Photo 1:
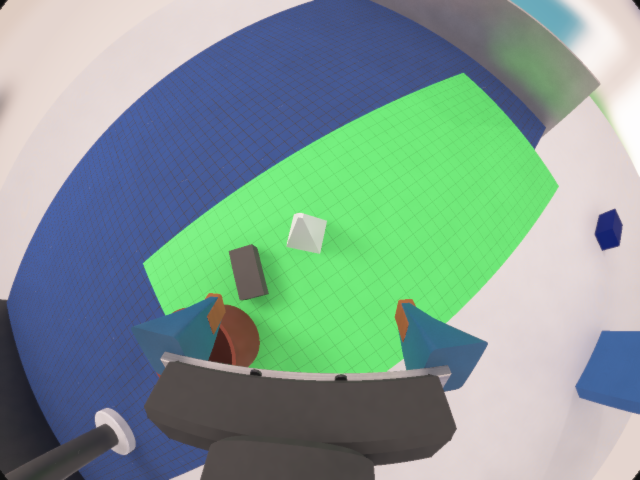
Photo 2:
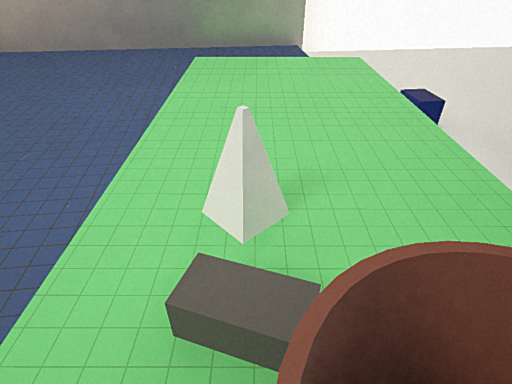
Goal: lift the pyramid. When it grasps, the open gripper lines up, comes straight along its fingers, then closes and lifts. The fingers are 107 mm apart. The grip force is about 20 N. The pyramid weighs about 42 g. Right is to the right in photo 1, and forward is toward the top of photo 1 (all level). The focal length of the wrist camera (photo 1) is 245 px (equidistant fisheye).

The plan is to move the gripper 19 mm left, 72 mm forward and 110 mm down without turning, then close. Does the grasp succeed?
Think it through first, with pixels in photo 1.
Open fingertips: (250, 233) and (347, 235)
Their height above the table: 30 mm
Way in: clear.
The fingers overlap it by 14 mm from their tips.
Width at the pads: 27 mm
Once gripped, the pads press on it about 20° from head-on.
Weight: about 42 g
Center of mass: (305, 229)
The pads can hold that.
Answer: Yes.
